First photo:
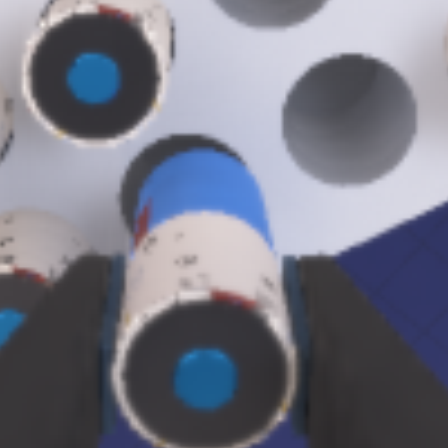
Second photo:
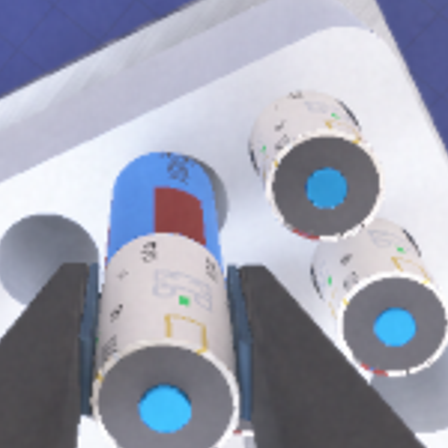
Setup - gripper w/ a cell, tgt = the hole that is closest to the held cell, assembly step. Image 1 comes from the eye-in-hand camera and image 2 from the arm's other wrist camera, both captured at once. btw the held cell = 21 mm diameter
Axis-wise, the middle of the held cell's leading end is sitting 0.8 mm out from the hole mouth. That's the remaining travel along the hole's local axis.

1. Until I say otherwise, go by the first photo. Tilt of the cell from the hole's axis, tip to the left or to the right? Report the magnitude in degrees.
0 deg
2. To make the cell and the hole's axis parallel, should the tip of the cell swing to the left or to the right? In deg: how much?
0 deg
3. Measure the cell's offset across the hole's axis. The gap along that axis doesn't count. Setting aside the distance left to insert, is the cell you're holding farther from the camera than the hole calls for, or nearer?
Farther
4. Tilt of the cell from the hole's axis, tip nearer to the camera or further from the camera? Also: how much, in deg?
4 deg further
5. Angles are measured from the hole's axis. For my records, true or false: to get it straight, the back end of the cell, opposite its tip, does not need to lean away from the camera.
False
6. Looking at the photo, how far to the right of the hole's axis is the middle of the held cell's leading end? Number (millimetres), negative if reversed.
2.3
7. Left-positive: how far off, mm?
-2.3 mm
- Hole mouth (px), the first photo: (187, 198)
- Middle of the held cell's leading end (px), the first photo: (201, 210)
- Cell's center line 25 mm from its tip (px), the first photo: (202, 256)
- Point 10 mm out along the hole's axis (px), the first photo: (187, 219)
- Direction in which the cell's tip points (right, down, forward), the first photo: [0.08, -0.11, 0.99]
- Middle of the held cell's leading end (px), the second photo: (162, 198)
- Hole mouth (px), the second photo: (173, 205)
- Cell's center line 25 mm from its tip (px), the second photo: (163, 254)
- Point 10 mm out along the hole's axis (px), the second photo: (174, 223)
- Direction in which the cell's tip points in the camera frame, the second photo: [0.08, -0.28, 0.96]
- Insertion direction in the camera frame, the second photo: [0.08, -0.22, 0.97]
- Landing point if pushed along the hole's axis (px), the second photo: (162, 196)
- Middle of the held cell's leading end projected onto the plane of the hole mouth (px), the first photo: (201, 209)
